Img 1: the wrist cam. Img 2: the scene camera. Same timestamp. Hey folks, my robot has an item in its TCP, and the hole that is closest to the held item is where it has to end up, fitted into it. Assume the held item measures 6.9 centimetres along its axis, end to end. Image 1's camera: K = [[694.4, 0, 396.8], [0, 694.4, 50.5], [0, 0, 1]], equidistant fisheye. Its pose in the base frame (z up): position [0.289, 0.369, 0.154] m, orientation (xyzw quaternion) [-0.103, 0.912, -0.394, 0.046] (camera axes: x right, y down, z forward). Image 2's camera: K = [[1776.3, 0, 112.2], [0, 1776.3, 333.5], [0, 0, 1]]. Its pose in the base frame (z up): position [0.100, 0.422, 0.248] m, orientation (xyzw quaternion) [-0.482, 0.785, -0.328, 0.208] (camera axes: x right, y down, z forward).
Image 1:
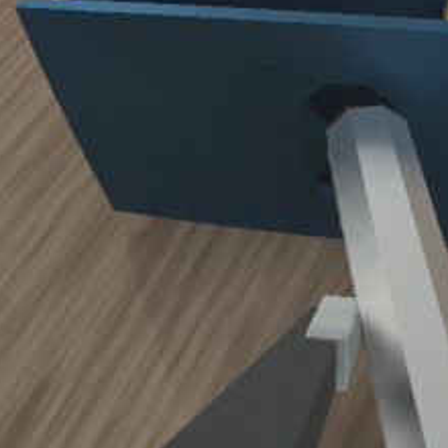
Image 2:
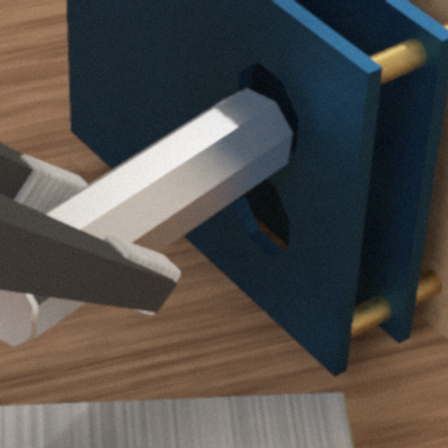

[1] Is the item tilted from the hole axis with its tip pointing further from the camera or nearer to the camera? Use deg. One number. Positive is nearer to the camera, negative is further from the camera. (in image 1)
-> -10

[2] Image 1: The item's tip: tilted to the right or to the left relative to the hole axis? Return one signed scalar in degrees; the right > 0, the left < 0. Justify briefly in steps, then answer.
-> Tip at (366, 135)
50 mm back along its center line: (424, 369)
If it were straight, that would be at (324, 389)
The difference has a component of 91.1 px to the right
At about 6.92 px/mm, that's 91.1 / 6.92 = 13.2 mm
Its back end leans asin(13.2 / 50) = 15° that way, so its tip points to the left
Answer: -15

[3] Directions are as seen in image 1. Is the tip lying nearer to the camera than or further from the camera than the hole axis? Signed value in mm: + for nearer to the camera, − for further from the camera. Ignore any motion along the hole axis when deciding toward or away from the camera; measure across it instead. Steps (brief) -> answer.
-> Image 1: tip at (366, 135), hole at (350, 114)
Image 2: tip at (257, 130), hole at (267, 111)
Let g be the gap along the axis, d the offset away from image 1's camera, and s the offset to the right in image 1
s ≈ 3.7 mm
In image 1 it looks 3.2 mm out along the axis: 0.76 g + 0.65 d - 0.01 s = 3.2
In image 2 it looks 2.4 mm across the axis (down is positive): 0.59 d + 0.8 s = 2.4
Solving: g = 5.1 mm, d = -0.9 mm
Answer: 0.9

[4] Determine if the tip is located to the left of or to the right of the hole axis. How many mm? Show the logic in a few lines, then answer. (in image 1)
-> Tip at (366, 135), hole at (350, 114)
Gap along the axis ≈ 5.2 mm
Pushed straight in, it lands at (369, 114)
Its miss has a component of 19.2 px to the right
Scale that way ≈ 5.15 px/mm
Offset = 19.2 / 5.15 = 3.7 mm
Answer: Right, 3.7 mm
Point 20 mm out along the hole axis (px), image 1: (334, 199)
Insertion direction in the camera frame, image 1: [0.10, -0.68, 0.72]
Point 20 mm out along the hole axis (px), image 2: (176, 150)
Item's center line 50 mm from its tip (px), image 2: (76, 249)
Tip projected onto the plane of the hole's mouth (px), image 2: (280, 119)
